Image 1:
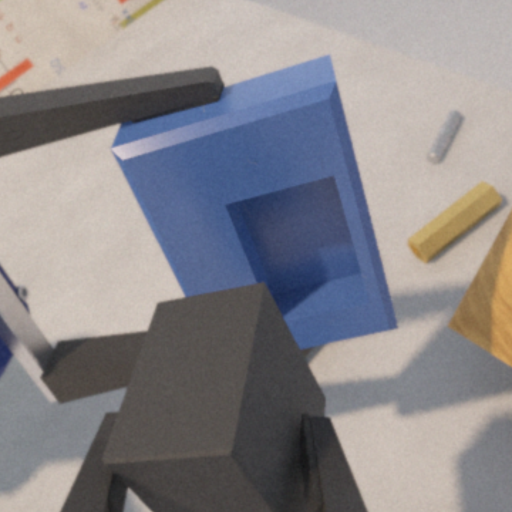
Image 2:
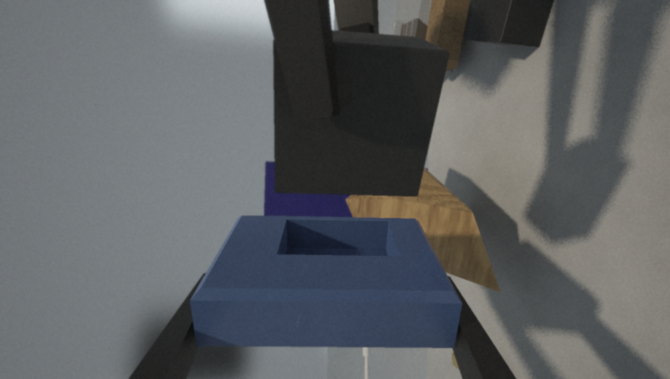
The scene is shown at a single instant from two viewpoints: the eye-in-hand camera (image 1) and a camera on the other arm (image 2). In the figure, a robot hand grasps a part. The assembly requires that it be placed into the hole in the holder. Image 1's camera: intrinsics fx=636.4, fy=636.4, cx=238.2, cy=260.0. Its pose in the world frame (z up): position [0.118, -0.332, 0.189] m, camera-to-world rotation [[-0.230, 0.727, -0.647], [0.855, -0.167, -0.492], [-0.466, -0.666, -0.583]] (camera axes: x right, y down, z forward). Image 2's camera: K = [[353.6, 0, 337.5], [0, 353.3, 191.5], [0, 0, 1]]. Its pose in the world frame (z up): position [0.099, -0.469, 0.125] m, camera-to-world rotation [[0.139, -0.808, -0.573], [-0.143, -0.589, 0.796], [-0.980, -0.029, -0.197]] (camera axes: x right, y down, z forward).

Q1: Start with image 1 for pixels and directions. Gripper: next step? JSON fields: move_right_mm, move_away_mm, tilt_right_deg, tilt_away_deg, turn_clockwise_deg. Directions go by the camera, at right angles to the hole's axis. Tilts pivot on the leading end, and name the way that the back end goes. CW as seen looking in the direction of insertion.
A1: {"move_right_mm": 11.7, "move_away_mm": -3.8, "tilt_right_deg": 8, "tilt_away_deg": -5, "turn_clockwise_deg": 4}
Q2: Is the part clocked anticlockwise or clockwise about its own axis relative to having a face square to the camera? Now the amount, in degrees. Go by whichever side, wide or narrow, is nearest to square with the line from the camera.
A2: Anticlockwise, 30°
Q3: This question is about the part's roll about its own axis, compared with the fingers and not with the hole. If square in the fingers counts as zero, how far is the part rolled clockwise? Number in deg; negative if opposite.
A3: -26
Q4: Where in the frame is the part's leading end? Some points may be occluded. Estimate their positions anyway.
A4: [246, 350]
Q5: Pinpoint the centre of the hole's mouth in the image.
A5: [301, 256]
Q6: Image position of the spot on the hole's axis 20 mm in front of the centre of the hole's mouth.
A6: [306, 319]
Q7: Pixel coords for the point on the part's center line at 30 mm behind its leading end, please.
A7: [216, 497]
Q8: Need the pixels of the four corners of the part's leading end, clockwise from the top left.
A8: [161, 301], [263, 282], [322, 394], [232, 404]
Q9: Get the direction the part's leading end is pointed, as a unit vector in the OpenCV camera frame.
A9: [0.16, -0.68, 0.72]
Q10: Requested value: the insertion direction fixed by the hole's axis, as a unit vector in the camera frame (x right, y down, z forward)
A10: [0.03, -0.61, 0.79]
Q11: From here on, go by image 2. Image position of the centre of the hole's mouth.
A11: [338, 236]
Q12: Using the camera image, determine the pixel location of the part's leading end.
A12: [343, 174]
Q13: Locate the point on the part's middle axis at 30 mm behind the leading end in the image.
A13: [355, 51]
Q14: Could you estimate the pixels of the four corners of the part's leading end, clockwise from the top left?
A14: [281, 156], [395, 160], [414, 196], [277, 193]
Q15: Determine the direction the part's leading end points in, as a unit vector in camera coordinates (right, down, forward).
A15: [-0.08, 0.86, 0.50]
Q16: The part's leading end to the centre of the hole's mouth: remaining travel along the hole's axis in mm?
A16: 24.4 mm
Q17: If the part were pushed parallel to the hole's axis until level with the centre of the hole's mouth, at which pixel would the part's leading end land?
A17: [340, 256]
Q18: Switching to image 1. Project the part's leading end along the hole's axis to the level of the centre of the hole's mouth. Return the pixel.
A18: [248, 271]
